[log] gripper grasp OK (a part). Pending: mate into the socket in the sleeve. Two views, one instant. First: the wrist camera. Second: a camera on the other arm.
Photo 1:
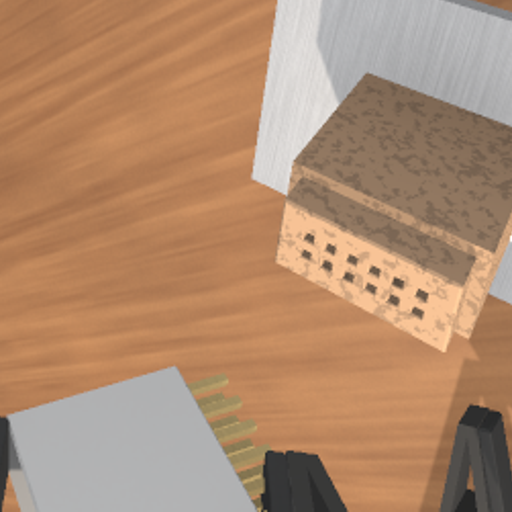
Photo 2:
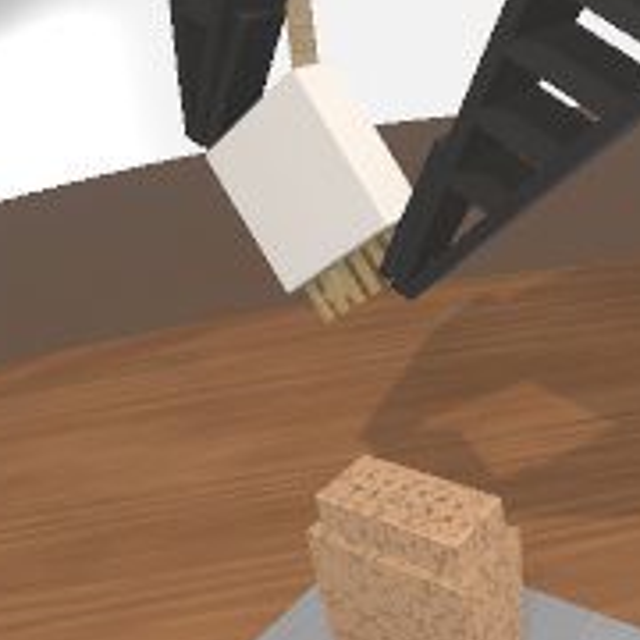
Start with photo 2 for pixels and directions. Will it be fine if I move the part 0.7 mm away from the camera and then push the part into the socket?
No. Tilt the part's back end 23° right and 22° towards the camera, pivoting on its leading end. Then make that move, and slide it straight in.
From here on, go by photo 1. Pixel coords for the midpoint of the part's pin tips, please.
[260, 447]
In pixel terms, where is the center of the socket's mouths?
[360, 274]
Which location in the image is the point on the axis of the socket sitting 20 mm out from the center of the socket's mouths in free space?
[308, 361]
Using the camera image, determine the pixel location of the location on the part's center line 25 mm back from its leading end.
[74, 510]
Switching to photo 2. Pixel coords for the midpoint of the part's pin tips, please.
[376, 292]
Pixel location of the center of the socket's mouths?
[406, 495]
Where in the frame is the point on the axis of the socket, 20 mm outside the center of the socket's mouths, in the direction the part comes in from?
[391, 385]
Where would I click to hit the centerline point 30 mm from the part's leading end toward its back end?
[266, 109]
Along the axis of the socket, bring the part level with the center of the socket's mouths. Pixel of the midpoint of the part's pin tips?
[404, 498]
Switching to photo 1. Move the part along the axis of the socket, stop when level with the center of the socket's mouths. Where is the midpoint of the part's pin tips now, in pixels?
[361, 278]
